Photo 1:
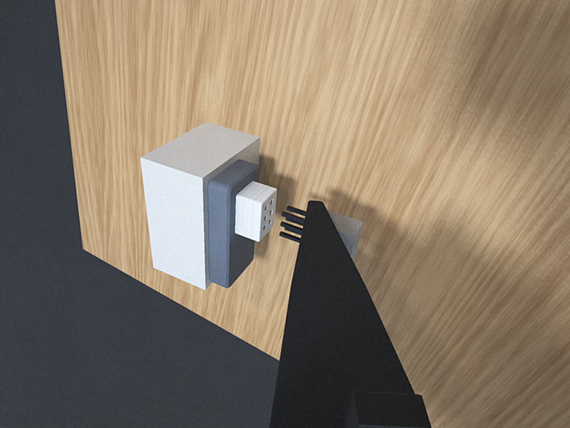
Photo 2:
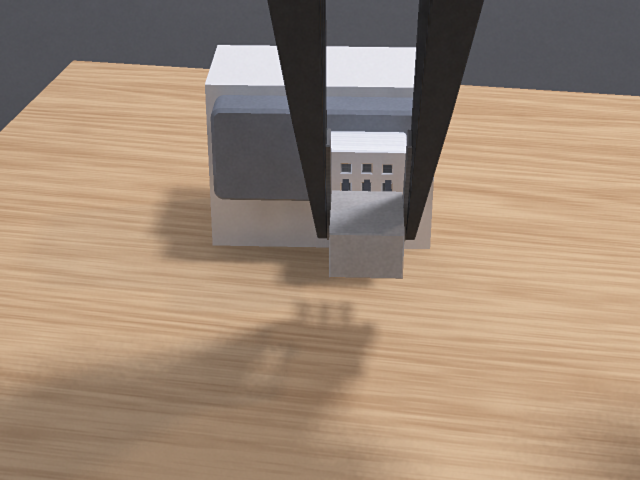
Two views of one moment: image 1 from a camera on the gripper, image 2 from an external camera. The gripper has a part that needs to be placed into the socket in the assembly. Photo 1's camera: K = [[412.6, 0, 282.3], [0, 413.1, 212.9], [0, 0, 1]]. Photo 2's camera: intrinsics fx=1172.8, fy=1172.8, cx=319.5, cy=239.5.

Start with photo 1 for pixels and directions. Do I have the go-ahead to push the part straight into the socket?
Yes. It's lined up and straight, so slide it straight in.
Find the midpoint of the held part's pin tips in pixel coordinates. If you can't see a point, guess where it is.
(283, 220)
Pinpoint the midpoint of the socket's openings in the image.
(268, 215)
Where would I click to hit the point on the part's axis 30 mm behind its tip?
(351, 244)
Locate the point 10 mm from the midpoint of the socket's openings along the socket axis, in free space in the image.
(289, 222)
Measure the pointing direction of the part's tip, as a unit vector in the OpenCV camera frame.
[-0.90, -0.31, 0.31]
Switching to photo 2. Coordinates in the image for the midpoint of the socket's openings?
(366, 178)
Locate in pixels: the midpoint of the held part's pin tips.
(366, 191)
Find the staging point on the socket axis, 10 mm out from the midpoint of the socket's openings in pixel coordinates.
(366, 196)
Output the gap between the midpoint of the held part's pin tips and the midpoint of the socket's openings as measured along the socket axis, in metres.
0.007 m
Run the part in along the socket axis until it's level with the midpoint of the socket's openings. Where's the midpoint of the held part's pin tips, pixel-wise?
(366, 178)
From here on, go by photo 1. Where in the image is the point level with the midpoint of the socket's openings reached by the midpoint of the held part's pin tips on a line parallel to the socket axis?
(268, 215)
